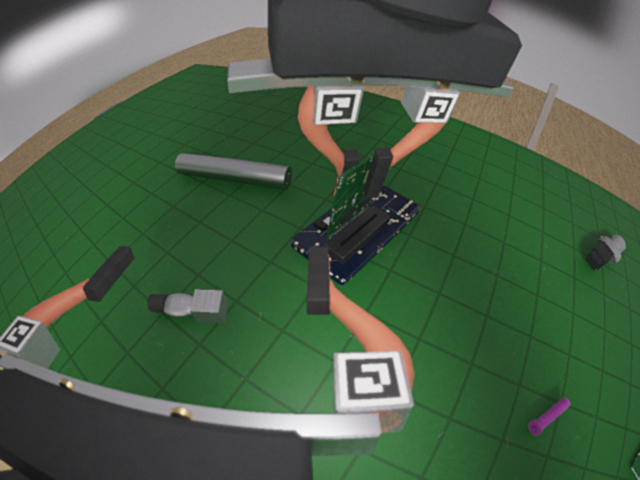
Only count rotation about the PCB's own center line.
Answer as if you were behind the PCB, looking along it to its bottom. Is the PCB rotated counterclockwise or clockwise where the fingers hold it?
Counterclockwise
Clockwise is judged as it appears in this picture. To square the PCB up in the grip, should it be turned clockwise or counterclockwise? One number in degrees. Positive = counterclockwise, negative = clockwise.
-31
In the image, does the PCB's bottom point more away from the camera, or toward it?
Away
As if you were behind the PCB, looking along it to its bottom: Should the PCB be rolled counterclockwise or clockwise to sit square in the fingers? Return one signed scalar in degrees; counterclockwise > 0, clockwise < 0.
-31
